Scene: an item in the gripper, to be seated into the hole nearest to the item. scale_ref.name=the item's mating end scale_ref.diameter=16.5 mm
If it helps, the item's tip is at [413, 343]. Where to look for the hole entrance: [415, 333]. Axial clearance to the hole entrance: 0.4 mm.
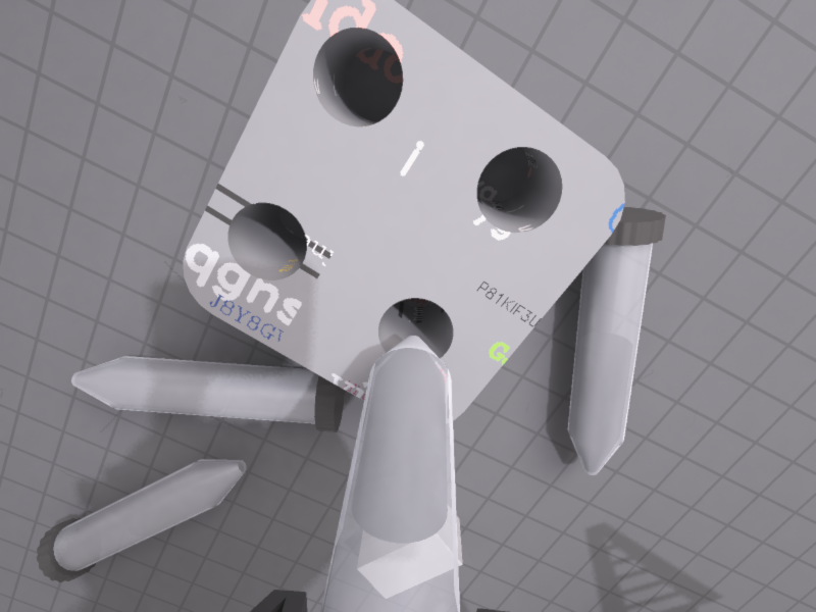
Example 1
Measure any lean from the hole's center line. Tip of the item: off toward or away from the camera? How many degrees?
Toward, 6°
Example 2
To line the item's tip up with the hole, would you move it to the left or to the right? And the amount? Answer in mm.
Right, 0.4 mm
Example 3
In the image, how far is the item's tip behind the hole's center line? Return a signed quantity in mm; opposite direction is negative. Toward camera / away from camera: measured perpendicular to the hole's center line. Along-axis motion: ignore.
2.4
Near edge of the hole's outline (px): [418, 298]
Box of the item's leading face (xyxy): [404, 335, 422, 350]
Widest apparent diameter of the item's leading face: 18 px
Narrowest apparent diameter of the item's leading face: 15 px
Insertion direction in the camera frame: [0.04, -0.37, 0.93]
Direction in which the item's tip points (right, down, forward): [0.05, -0.47, 0.88]
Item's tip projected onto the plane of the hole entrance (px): [413, 342]
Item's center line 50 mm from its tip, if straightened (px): [401, 507]
